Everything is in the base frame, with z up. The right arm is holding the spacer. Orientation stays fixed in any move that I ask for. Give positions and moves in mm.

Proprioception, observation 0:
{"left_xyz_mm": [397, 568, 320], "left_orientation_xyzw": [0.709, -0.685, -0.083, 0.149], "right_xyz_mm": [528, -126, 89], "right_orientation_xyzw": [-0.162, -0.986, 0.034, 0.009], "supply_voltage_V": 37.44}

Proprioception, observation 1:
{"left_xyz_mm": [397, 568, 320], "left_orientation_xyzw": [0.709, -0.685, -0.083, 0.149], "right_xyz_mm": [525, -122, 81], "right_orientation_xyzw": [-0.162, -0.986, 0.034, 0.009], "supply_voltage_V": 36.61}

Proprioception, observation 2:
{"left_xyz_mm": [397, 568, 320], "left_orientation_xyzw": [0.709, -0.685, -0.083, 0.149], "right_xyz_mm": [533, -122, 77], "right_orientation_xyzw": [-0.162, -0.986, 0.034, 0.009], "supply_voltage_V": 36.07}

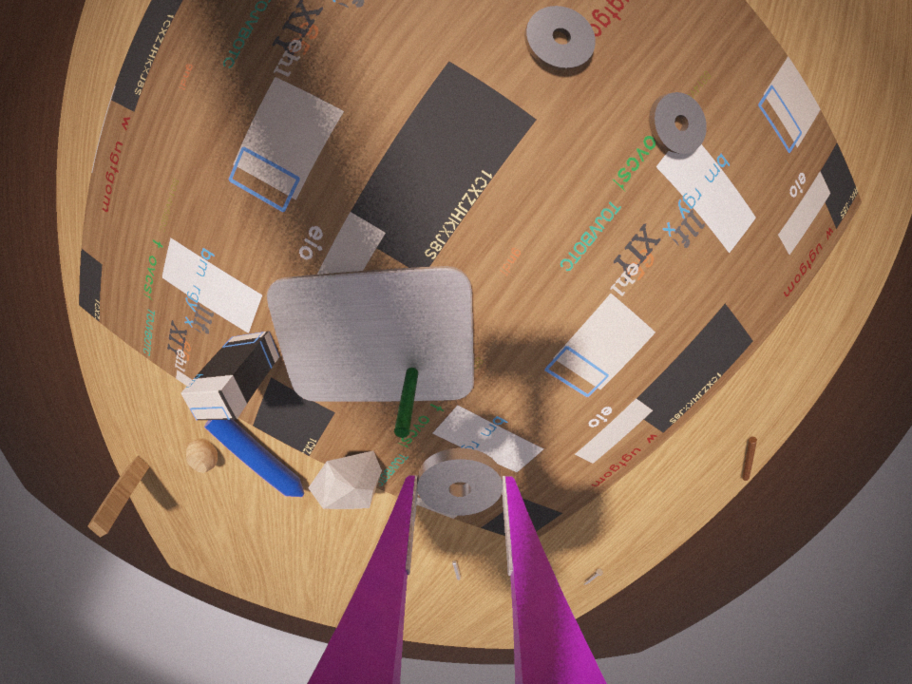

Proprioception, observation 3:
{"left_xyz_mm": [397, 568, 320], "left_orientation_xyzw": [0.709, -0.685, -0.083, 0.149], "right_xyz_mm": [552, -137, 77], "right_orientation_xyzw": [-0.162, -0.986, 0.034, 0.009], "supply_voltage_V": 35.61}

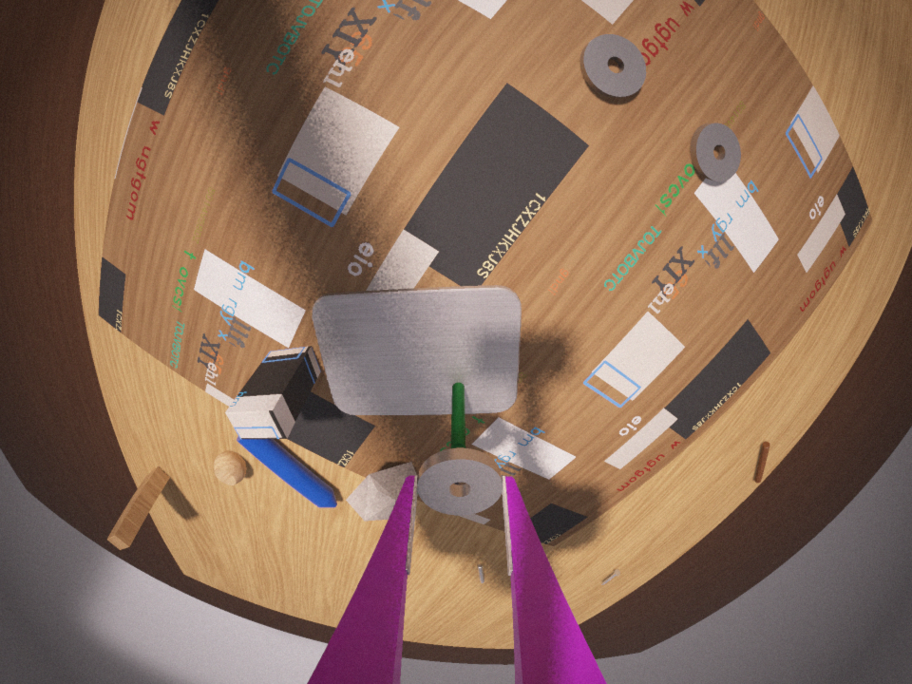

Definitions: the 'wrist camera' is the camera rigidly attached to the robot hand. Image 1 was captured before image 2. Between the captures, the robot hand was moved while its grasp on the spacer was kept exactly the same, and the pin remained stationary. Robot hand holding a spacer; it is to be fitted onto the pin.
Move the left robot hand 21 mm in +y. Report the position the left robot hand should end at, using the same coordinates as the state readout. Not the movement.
[397, 589, 320]

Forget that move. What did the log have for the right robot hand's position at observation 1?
[525, -122, 81]

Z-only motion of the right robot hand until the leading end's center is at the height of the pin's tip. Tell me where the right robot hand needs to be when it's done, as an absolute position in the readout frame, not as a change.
[552, -137, 50]
